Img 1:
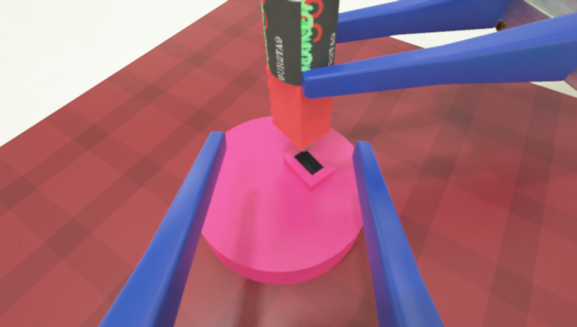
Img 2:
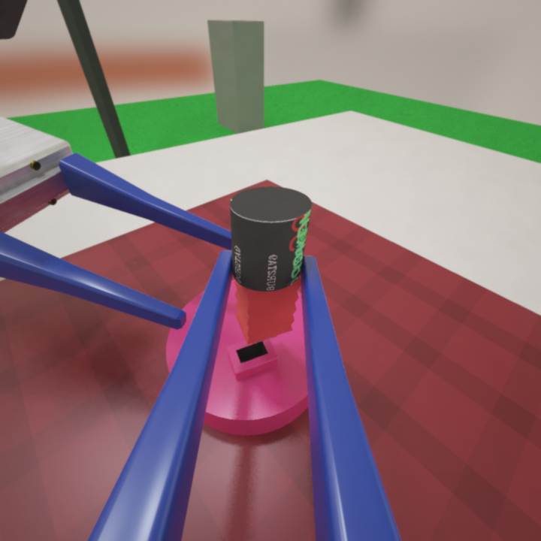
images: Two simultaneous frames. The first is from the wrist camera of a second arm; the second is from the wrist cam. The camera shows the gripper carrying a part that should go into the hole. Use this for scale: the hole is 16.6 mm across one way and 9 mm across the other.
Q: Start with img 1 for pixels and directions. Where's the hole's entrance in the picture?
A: (308, 161)
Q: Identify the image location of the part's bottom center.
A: (300, 141)
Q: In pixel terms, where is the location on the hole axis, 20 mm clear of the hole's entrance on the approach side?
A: (310, 139)
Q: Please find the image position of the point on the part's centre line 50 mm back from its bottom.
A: (300, 60)
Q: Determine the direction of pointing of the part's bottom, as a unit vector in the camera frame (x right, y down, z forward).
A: [0.03, 0.61, 0.79]
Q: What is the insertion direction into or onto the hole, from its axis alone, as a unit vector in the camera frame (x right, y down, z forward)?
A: [0.00, 0.58, 0.81]
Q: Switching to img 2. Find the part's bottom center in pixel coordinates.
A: (262, 335)
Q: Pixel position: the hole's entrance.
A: (251, 351)
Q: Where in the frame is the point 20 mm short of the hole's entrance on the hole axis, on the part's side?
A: (250, 331)
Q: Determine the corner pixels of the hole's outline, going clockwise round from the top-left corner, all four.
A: (235, 350), (262, 340), (268, 353), (240, 363)
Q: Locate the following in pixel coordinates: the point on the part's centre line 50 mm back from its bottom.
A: (267, 266)
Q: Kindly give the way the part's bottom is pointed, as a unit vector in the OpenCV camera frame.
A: [-0.05, 0.74, 0.67]
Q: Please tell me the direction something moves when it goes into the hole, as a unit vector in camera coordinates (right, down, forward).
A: [-0.01, 0.72, 0.69]
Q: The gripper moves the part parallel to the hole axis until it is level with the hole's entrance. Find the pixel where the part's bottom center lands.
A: (262, 347)
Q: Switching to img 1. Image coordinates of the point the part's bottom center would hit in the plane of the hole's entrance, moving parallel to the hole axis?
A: (300, 154)
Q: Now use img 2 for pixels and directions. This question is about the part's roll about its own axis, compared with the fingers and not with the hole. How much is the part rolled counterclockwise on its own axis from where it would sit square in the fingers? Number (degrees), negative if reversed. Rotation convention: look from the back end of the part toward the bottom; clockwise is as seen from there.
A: 25
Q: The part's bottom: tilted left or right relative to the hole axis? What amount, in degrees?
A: Left, 2°
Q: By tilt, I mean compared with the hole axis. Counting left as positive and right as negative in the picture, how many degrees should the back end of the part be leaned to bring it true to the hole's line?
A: 2°
